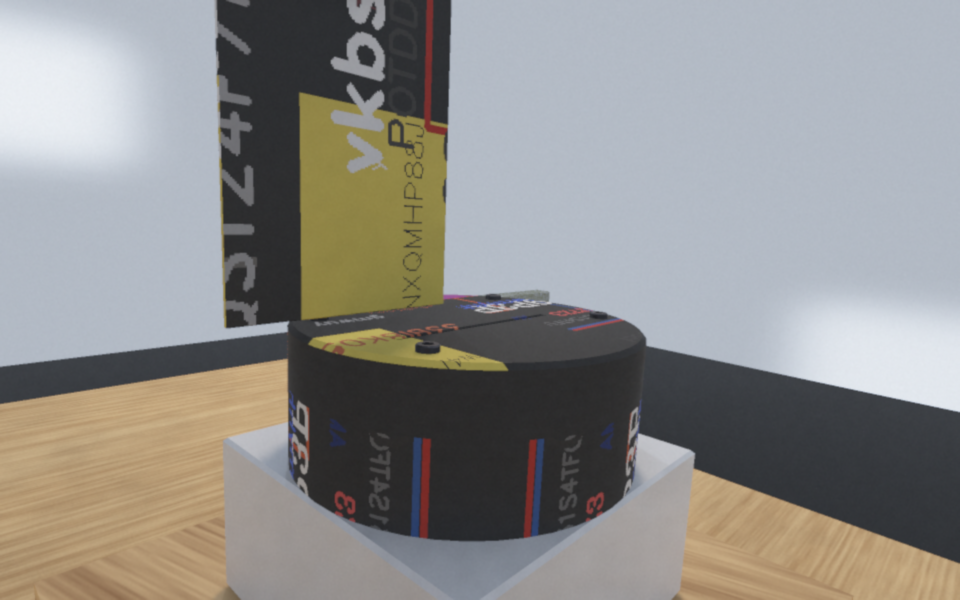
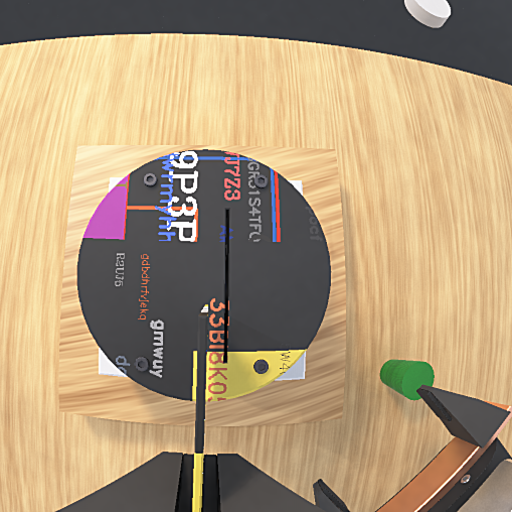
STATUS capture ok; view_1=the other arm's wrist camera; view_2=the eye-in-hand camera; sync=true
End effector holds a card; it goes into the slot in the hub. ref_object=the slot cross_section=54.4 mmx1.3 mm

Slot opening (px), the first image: (479, 325)
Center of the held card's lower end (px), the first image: (351, 314)
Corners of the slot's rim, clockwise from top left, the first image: (397, 337), (538, 314), (542, 315), (400, 338)
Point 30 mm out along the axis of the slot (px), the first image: (484, 206)
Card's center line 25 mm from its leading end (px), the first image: (352, 197)
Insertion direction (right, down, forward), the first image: [-0.05, 0.99, 0.15]
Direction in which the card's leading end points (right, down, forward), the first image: [-0.04, 0.99, 0.14]
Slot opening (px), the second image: (226, 285)
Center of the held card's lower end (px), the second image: (204, 383)
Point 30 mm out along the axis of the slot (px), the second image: (233, 280)
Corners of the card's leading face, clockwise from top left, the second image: (205, 308), (208, 309), (203, 452), (201, 452)
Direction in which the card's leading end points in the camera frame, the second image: [0.04, 0.28, 0.96]
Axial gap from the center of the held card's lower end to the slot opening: 5.2 mm
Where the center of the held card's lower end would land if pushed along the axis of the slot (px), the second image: (204, 380)
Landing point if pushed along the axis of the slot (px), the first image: (351, 337)

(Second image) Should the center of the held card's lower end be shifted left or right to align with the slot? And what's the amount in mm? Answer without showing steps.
7.8 mm right

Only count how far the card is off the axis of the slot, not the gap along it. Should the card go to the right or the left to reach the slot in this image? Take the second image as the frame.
The right

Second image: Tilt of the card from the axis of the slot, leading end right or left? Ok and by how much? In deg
0.6° right

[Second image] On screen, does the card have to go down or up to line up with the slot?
Up

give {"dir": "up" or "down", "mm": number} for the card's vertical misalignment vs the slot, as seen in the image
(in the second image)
{"dir": "down", "mm": 33.7}

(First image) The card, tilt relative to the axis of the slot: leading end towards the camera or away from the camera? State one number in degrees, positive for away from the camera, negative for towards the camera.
-0.5
